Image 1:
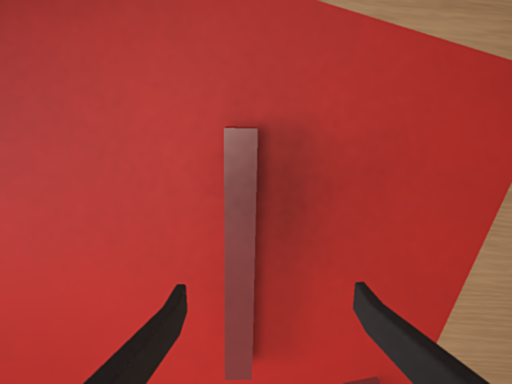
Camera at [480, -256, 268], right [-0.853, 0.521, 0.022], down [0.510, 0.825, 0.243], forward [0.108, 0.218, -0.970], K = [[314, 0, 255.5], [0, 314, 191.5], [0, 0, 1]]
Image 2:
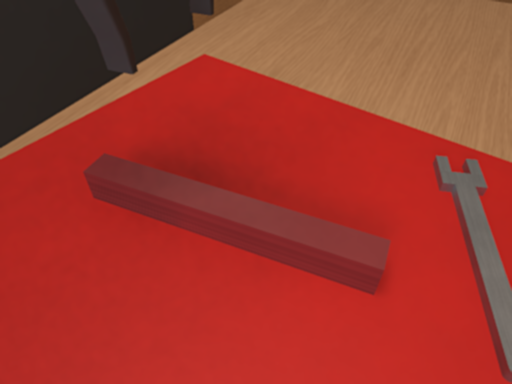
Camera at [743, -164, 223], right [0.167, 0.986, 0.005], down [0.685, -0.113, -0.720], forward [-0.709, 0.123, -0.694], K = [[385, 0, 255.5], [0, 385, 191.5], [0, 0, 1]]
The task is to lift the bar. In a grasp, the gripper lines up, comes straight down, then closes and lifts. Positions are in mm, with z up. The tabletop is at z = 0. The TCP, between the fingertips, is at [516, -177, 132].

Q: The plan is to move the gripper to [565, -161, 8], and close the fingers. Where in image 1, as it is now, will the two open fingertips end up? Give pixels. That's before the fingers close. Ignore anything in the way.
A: [178, 258] and [268, 257]

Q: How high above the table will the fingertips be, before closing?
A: 8 mm

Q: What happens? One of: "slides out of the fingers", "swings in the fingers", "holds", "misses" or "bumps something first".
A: holds
